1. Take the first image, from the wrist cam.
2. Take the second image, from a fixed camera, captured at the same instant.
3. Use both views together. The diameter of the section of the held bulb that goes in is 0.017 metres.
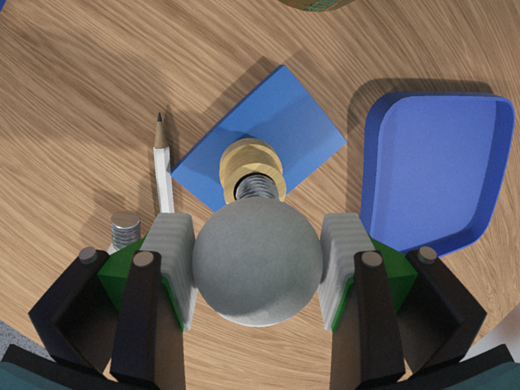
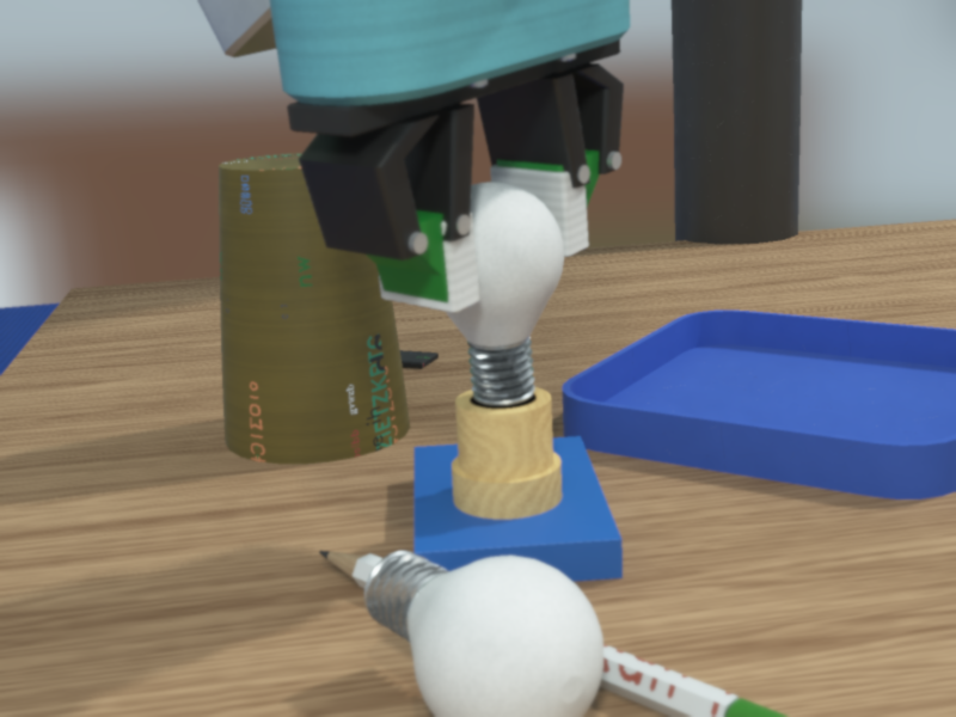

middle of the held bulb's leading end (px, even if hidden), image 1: (257, 193)
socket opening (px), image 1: (255, 192)
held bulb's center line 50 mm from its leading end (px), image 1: (257, 293)
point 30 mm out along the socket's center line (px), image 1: (265, 237)
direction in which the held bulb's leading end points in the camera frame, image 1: [0.00, -0.49, 0.87]
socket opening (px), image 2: (503, 398)
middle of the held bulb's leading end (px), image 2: (503, 393)
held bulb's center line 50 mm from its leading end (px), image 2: (487, 210)
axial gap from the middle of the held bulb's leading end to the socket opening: 1 mm
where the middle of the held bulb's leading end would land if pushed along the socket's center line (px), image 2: (504, 397)
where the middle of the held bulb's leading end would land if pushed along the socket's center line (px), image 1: (257, 191)

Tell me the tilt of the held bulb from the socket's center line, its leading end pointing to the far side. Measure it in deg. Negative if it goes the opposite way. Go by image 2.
6.5

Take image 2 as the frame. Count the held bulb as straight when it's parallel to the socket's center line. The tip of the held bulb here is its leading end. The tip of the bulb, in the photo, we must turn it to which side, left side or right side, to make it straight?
left

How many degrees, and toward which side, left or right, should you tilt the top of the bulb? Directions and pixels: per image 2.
2.2 degrees, right

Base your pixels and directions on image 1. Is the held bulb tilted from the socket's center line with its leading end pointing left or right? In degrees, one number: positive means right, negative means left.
6.8
